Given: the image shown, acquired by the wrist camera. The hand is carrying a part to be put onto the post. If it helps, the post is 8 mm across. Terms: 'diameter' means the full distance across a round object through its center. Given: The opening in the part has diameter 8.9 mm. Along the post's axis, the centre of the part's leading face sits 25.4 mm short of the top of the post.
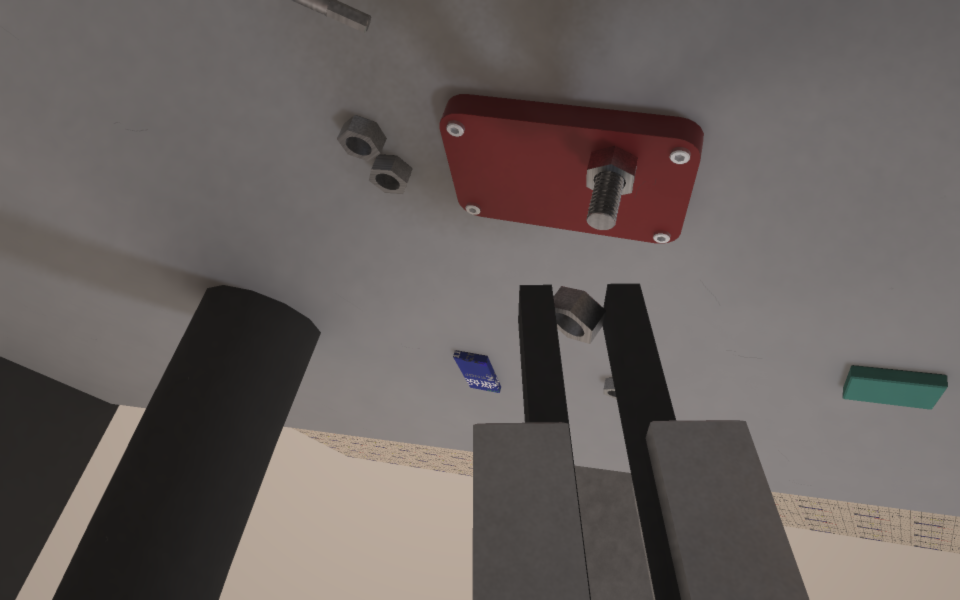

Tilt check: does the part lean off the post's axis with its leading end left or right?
Right

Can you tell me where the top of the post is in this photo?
(600, 222)

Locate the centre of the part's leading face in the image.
(583, 304)

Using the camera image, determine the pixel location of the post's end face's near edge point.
(602, 214)

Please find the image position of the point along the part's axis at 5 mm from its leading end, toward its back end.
(572, 319)

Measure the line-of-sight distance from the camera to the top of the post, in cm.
17.6 cm

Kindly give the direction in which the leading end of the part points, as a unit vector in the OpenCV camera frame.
[0.58, -0.74, 0.35]

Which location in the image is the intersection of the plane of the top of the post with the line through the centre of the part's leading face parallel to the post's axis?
(601, 222)

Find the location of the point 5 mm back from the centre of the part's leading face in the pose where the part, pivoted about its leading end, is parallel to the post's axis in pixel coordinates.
(579, 322)
